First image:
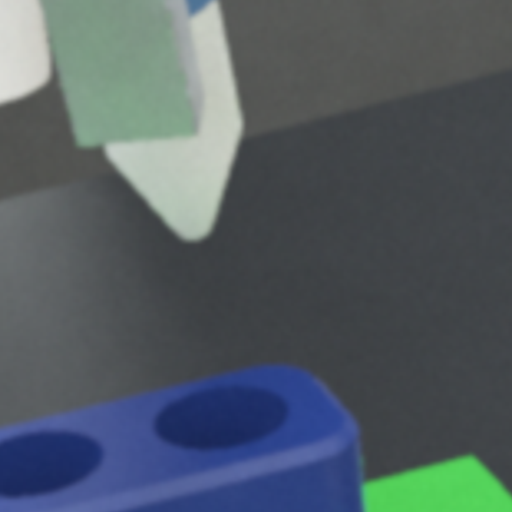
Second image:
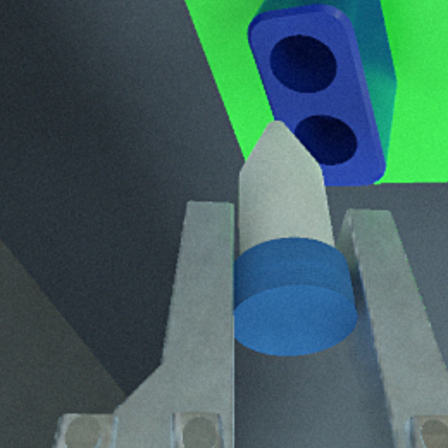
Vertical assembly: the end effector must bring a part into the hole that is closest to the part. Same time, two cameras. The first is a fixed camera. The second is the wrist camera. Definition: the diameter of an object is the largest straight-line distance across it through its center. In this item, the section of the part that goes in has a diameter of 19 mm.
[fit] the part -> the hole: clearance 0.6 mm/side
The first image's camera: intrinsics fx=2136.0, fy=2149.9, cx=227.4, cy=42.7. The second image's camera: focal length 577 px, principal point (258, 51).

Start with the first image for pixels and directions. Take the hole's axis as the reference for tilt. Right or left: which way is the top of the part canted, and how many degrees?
Left, 4.0 degrees

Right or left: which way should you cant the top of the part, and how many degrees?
Right, 4.0 degrees

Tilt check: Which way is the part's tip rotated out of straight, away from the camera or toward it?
The tip is rotated 17.6° away from the camera.

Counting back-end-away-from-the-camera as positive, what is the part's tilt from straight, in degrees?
-17.6 degrees
